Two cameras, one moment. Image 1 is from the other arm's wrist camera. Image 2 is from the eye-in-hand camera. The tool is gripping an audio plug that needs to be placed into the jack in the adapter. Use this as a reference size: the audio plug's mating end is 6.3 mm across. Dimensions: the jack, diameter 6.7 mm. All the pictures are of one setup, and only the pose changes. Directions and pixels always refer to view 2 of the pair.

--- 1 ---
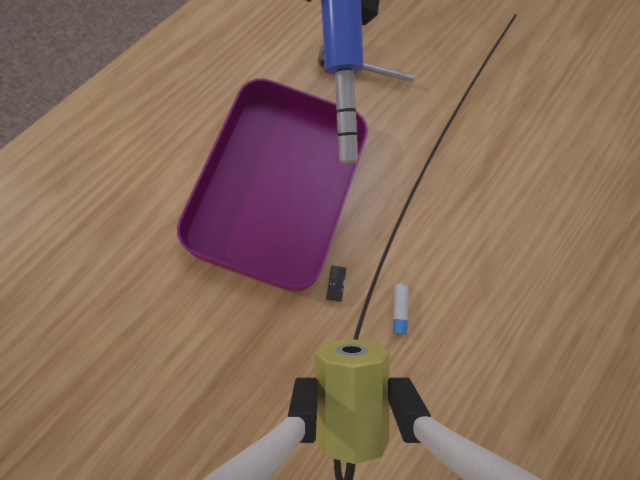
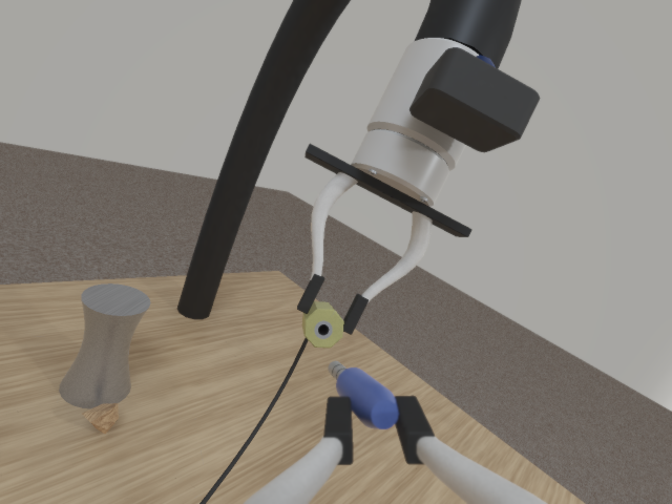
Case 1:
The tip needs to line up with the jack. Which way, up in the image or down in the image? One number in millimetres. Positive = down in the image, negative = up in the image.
-3.3

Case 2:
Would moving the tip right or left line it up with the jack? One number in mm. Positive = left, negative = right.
-1.0

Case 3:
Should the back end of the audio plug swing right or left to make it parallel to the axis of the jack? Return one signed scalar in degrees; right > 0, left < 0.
-6

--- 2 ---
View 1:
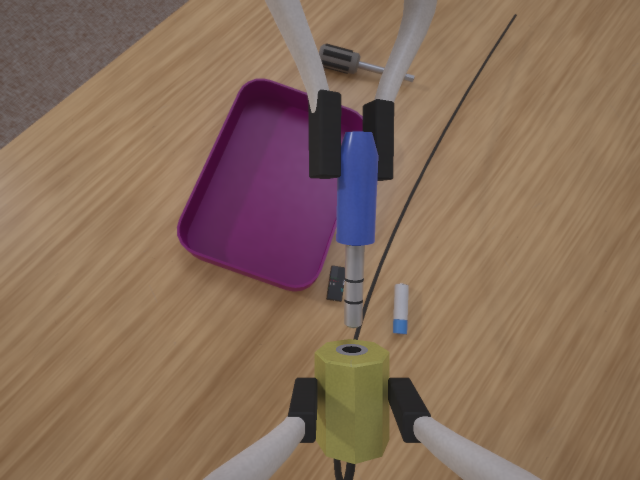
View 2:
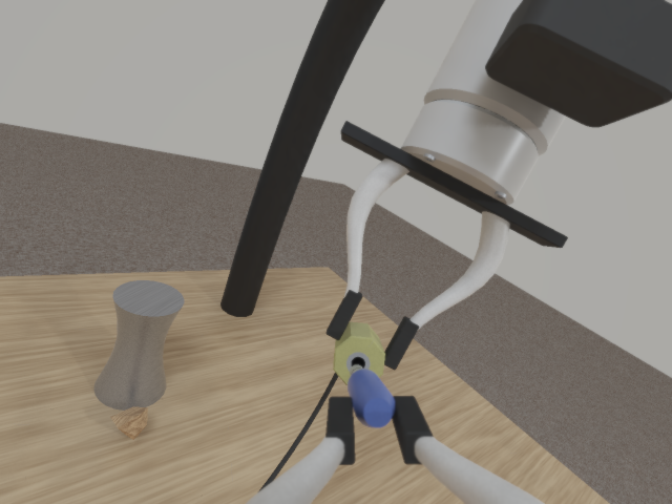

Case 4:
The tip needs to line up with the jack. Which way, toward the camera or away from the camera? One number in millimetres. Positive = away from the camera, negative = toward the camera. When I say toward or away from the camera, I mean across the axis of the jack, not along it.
-0.8

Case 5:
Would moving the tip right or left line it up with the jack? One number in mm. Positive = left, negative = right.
-1.2

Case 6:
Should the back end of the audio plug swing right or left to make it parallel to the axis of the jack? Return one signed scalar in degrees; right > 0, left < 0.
-4

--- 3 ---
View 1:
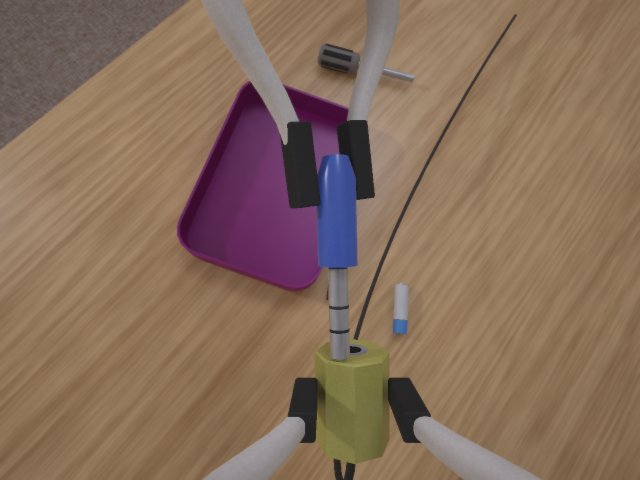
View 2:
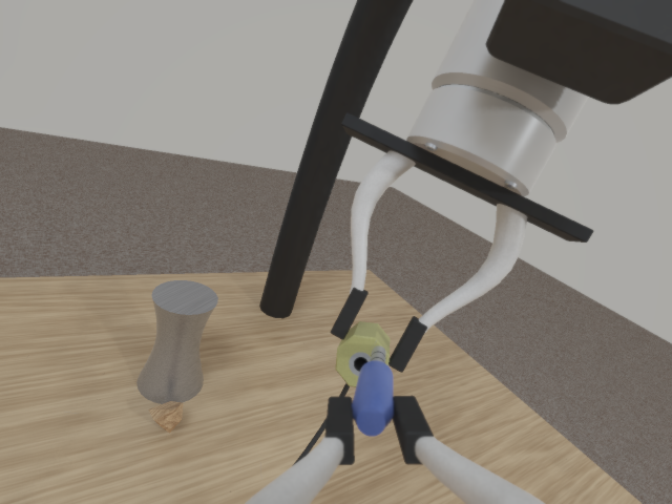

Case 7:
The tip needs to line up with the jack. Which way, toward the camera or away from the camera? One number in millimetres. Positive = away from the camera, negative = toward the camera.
7.3

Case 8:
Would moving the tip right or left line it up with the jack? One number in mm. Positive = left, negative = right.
6.7

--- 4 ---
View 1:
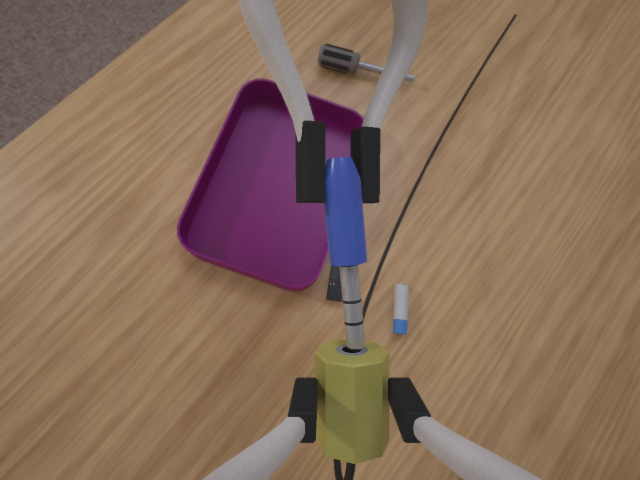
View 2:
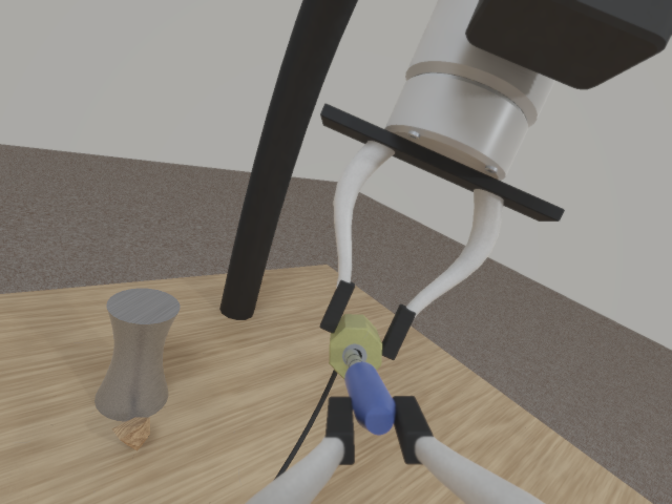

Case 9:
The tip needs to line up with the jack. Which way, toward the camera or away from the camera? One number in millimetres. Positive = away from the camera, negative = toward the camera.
0.7

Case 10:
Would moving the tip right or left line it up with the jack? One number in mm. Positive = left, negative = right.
-1.4

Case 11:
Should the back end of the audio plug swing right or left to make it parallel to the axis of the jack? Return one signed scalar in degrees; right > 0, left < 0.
-6
